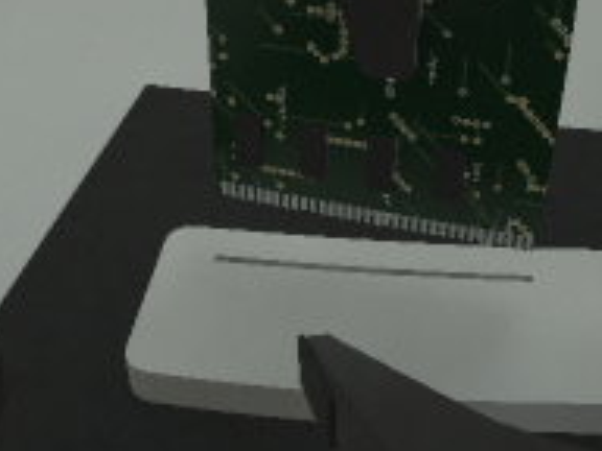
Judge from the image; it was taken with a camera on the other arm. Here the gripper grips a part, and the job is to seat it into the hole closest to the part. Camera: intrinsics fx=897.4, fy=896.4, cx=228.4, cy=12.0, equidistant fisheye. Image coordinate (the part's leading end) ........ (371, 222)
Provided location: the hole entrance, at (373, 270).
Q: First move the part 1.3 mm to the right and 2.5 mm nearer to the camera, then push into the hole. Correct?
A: Not yet. Roll the part 11° anticlockwise, as seen from its tail end. Then make that move, and guide it straight in.
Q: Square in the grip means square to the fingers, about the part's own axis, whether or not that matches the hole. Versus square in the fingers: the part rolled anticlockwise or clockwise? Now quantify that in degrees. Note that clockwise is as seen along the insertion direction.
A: 0°
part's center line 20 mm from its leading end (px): (376, 144)
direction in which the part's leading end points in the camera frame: [0.04, 0.90, 0.44]
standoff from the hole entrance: 11.7 mm
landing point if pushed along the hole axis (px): (368, 262)
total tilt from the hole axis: 0°
